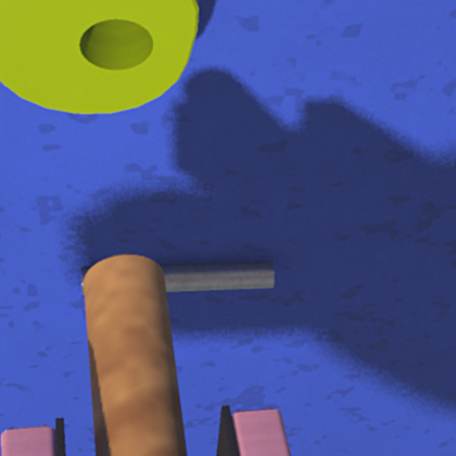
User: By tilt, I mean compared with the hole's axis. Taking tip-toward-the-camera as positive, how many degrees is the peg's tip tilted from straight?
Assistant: -5.3 degrees
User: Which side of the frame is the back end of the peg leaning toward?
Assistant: Right
